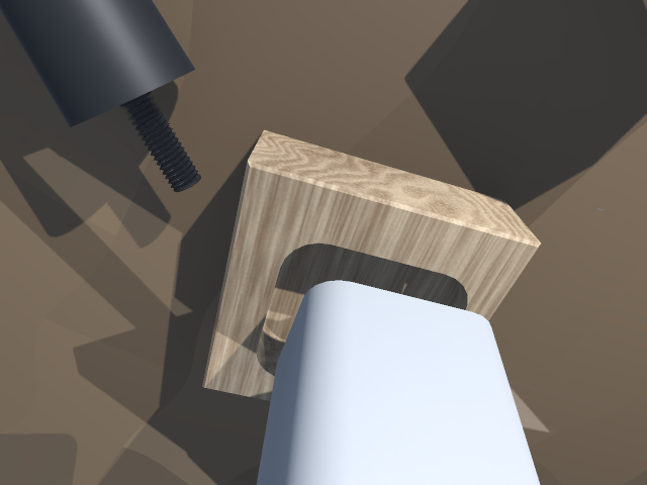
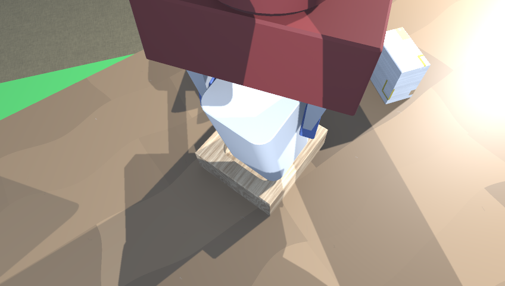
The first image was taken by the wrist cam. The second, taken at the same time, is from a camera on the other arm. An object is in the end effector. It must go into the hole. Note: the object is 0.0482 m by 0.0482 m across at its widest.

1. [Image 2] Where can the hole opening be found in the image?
[263, 143]
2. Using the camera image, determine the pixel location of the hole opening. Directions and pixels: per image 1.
[356, 331]
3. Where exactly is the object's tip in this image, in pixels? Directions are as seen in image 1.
[375, 350]
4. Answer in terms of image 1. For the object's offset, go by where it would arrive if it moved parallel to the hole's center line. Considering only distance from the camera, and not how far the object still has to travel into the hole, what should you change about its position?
Move it closer to the camera
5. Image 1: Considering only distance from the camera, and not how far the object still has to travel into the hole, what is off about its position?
It is too far from the camera
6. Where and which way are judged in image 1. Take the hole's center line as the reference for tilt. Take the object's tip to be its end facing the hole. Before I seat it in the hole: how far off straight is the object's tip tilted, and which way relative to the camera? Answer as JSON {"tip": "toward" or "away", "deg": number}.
{"tip": "toward", "deg": 10}
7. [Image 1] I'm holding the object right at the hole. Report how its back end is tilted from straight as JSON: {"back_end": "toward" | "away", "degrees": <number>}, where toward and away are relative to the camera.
{"back_end": "away", "degrees": 10}
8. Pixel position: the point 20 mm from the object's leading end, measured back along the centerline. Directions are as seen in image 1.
[378, 424]
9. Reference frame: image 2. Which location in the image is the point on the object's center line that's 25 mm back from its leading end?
[265, 130]
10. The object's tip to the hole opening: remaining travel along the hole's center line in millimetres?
5.9 mm
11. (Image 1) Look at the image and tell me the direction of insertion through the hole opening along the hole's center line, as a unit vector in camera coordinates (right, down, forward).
[0.02, -0.52, 0.85]
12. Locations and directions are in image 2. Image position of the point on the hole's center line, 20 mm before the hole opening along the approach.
[263, 130]
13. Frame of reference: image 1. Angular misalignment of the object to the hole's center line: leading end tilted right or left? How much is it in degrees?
3 degrees right
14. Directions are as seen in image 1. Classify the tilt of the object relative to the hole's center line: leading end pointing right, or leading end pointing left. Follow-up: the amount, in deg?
3 degrees right
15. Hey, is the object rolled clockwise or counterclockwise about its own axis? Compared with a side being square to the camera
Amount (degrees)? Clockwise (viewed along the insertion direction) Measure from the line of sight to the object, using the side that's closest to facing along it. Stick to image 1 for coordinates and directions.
23 degrees clockwise
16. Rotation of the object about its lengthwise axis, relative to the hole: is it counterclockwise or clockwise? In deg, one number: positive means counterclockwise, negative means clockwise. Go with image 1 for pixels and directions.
-1
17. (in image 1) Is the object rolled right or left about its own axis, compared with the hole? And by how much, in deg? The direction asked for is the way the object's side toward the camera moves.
1 degree right
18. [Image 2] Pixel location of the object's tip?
[268, 142]
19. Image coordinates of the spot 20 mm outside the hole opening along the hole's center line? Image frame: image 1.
[360, 391]
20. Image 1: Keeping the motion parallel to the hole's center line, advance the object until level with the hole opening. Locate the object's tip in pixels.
[373, 335]
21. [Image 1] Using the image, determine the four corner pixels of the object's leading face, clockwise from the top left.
[315, 272], [502, 319], [417, 405], [273, 375]
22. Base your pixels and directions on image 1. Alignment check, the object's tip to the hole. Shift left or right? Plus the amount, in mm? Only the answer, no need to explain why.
4.7 mm left
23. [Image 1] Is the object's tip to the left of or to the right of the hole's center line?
Right
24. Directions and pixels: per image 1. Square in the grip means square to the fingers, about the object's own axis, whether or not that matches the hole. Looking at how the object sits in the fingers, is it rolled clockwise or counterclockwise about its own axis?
Clockwise
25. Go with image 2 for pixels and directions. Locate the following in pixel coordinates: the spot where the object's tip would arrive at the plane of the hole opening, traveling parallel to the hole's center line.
[269, 146]
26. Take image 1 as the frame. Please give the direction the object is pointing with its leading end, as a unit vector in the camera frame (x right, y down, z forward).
[0.06, -0.66, 0.75]
